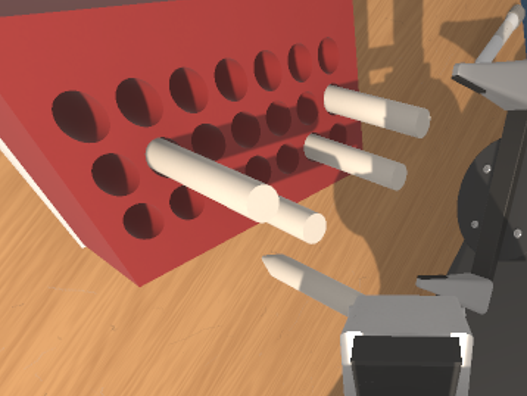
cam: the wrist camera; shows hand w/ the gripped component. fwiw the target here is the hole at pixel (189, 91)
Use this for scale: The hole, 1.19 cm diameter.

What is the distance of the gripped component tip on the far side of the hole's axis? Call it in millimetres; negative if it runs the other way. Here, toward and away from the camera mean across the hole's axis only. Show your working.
Tip at (264, 258), hole at (189, 91)
Gap along the axis ≈ 11.4 mm
Pushed straight in, it lands at (246, 248)
Its miss has a component of 103.9 px away from the camera
Scale that way ≈ 2.65 px/mm
Offset = 103.9 / 2.65 = 39.2 mm
Answer: 39.2

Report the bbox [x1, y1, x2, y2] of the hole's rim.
[169, 67, 208, 113]

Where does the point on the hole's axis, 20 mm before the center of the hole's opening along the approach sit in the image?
(230, 104)

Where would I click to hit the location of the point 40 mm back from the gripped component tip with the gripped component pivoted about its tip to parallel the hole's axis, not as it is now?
(335, 298)
